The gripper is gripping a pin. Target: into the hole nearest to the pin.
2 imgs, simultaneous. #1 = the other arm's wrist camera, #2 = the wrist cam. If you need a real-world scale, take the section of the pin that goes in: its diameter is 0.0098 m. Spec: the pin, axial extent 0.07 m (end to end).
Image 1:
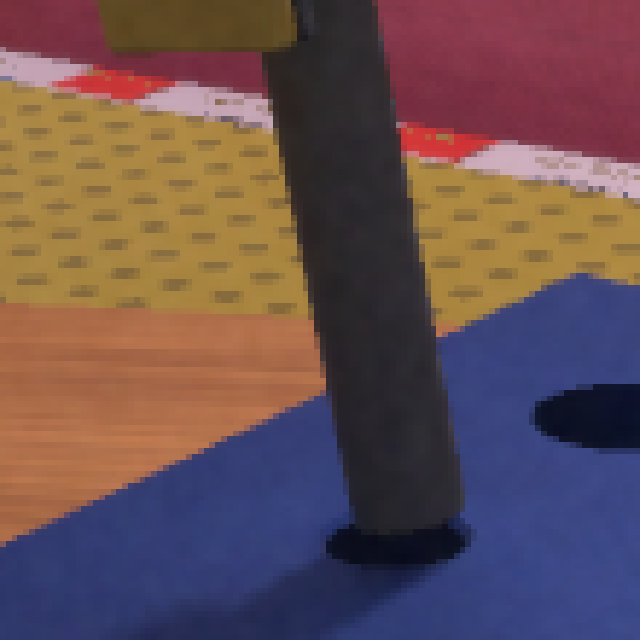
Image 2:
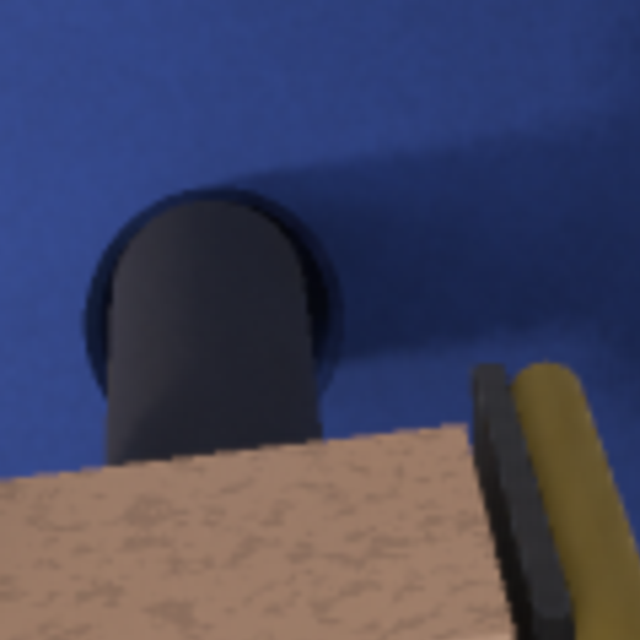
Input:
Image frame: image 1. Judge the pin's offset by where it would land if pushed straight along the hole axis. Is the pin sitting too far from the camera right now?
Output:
No

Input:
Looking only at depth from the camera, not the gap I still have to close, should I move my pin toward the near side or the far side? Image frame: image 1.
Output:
Toward the far side.

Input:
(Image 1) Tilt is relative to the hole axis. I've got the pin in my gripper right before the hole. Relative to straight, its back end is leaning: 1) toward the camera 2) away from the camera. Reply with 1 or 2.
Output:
2

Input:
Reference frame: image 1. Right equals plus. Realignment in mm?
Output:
-1 mm

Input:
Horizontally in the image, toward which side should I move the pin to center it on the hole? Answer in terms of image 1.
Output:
The left.

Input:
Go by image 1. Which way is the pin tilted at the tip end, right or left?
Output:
Right
